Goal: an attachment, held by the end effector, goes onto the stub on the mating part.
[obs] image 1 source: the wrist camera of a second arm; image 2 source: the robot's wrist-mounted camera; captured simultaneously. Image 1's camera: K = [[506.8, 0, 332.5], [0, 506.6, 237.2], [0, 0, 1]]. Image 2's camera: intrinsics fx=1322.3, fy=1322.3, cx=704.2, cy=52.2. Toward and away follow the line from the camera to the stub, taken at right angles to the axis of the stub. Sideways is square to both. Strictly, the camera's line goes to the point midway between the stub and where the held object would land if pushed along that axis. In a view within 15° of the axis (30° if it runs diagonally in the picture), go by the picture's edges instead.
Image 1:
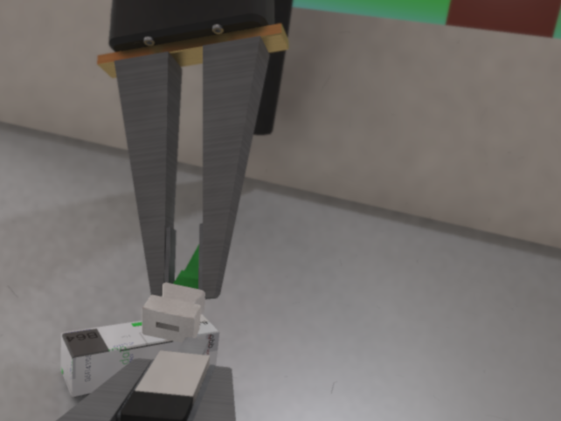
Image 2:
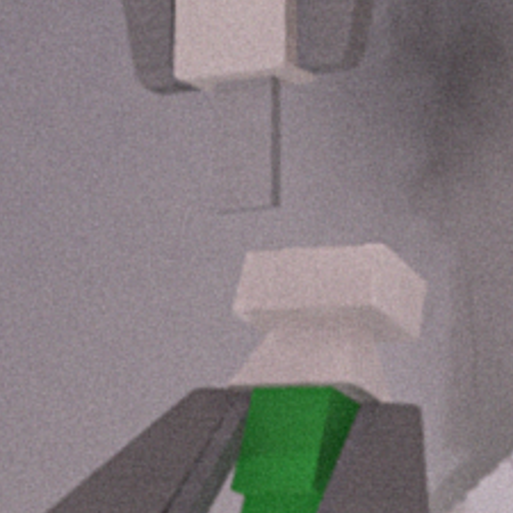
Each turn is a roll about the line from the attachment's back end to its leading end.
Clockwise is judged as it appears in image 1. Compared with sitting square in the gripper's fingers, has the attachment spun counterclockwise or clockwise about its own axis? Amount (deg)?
Clockwise, 21°

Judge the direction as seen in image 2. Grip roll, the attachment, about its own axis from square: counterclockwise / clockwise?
Counterclockwise

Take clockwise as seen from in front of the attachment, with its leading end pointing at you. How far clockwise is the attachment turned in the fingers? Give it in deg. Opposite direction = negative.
21

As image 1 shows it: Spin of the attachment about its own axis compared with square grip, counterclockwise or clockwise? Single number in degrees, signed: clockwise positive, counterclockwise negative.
21
